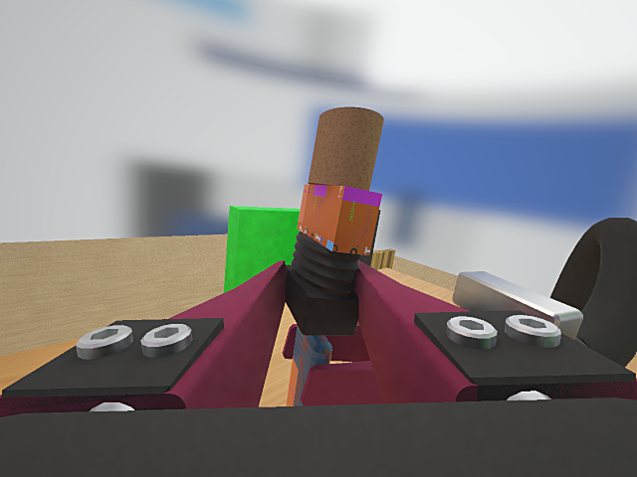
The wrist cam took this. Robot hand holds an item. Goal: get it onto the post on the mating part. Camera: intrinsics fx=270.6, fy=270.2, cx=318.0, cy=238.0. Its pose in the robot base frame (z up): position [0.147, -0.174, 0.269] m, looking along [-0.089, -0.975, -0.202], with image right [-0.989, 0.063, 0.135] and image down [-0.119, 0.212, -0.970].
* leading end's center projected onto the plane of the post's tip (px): (310, 332)
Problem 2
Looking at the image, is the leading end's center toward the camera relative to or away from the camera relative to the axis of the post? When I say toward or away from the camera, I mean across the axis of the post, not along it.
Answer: toward
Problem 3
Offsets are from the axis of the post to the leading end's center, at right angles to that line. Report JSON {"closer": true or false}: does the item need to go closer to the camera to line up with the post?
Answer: {"closer": false}
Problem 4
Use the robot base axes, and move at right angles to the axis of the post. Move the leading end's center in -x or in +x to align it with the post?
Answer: -x
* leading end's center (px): (313, 311)
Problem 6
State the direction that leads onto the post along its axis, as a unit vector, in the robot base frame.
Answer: [0.01, -0.03, -1.00]
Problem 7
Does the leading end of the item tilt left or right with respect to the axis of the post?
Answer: left
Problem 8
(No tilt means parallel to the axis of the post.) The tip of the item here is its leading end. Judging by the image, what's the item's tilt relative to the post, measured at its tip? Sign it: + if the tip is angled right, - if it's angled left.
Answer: -2°
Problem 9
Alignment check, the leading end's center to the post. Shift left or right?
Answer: right
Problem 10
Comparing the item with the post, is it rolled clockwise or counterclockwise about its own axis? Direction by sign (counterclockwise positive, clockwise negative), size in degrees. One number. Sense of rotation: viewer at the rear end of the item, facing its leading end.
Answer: -3
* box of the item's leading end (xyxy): [280, 292, 356, 336]
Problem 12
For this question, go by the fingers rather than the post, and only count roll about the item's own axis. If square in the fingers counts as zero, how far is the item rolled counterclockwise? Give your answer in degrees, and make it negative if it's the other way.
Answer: 19
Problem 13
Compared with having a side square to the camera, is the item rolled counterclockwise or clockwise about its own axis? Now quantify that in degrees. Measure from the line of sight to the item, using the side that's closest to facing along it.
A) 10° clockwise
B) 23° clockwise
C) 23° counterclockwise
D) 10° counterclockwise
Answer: C
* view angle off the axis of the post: 58°
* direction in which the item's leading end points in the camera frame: [-0.18, 0.97, 0.15]
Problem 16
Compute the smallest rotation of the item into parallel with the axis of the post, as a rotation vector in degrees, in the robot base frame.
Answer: [-5, 2, 0]
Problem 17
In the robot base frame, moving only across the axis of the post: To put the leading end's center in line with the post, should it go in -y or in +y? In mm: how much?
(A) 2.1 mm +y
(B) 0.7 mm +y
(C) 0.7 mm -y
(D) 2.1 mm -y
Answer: D
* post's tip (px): (314, 329)
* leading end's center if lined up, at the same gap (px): (317, 309)
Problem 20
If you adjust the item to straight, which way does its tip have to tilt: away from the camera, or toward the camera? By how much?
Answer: Away from the camera, 5 degrees
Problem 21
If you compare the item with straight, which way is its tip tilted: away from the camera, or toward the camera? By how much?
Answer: Toward the camera, 5 degrees
